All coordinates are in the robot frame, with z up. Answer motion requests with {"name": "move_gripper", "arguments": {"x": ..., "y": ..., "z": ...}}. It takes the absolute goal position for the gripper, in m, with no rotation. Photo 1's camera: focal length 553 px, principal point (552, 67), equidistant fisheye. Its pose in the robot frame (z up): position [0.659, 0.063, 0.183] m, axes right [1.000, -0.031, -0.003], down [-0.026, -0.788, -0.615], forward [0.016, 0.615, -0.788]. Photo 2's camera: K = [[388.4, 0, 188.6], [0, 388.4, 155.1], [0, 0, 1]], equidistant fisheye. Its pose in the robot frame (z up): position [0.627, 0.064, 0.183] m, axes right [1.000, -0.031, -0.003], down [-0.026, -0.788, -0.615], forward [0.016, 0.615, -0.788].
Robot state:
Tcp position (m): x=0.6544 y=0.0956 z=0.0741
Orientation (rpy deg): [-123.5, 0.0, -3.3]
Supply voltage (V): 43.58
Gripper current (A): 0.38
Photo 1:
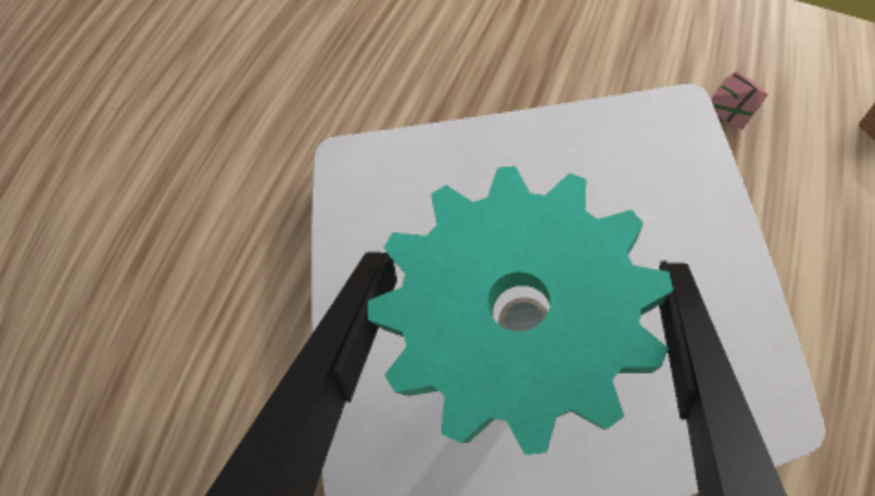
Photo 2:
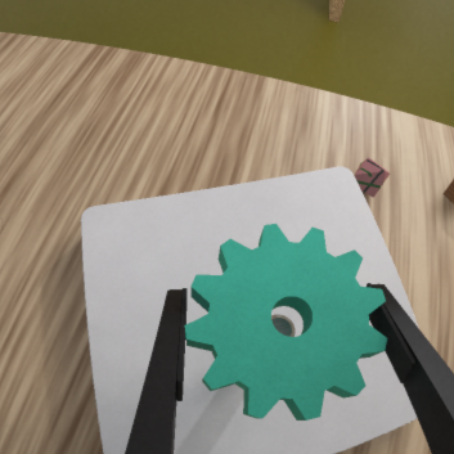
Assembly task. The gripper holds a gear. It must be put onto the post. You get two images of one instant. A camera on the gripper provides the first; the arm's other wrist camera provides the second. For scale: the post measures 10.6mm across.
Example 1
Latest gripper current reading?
0.38 A

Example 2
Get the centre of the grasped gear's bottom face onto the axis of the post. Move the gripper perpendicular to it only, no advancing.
{"name": "move_gripper", "arguments": {"x": 0.6544, "y": 0.0956, "z": 0.0741}}
